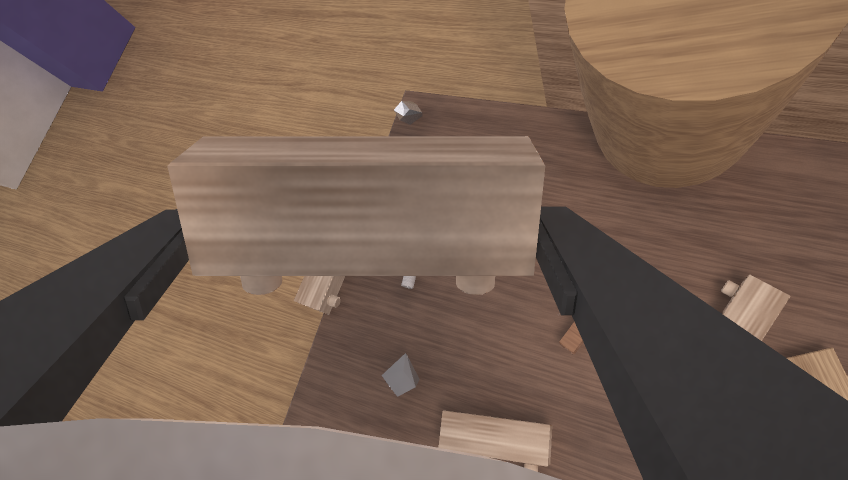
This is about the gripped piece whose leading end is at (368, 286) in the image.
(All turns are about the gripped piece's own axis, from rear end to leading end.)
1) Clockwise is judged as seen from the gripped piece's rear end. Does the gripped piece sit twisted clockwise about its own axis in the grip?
Yes
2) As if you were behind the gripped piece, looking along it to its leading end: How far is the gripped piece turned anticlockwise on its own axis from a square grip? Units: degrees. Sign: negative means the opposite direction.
-2
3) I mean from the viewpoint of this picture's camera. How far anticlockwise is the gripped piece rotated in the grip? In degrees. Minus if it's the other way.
-2
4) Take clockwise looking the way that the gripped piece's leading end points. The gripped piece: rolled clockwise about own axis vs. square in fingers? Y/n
Yes
